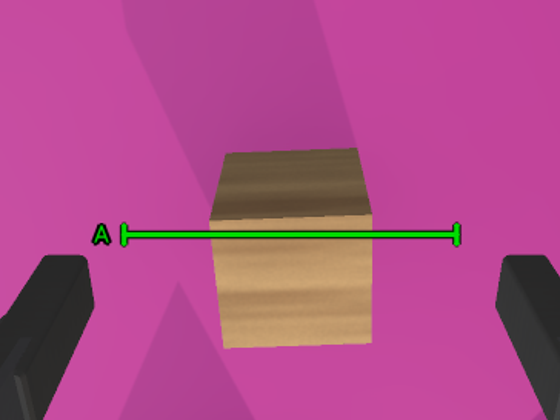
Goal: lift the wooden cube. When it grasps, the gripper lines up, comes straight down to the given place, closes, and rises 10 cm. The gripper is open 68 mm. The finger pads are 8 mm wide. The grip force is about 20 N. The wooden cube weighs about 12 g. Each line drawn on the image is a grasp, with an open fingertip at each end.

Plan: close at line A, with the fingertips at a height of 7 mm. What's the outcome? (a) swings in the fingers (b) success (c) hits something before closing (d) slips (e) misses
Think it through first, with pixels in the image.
Open fingertips: [124, 234] and [456, 234]
Way in: clear.
The fingers overlap it by 20 mm from their tips.
Width at the pads: 26 mm
Once gripped, the pads press on it head-on.
Weight: about 12 g
Center of mass: [294, 242], 2 mm horizontally from the middle of where it's gripped
The pads can hold that.
Answer: b
